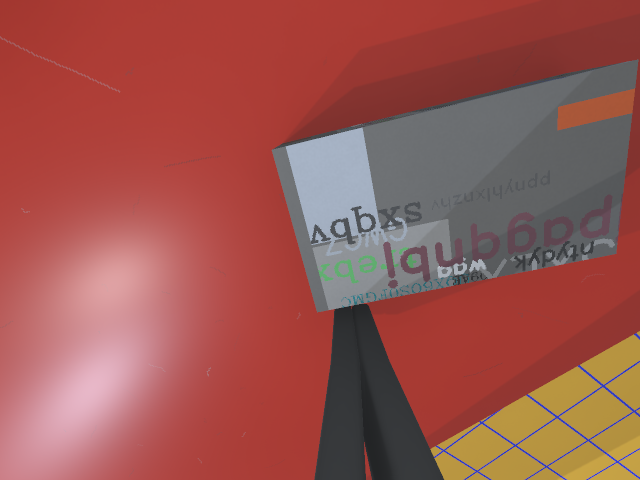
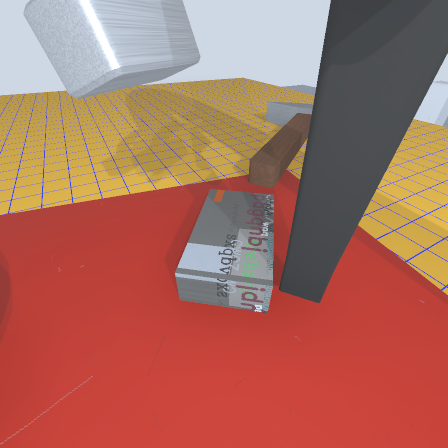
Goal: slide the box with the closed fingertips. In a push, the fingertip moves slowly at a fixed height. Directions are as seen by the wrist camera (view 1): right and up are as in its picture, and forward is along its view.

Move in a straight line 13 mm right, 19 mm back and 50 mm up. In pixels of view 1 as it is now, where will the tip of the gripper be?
(401, 179)

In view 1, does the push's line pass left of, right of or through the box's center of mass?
Left of it

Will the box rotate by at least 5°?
Yes.
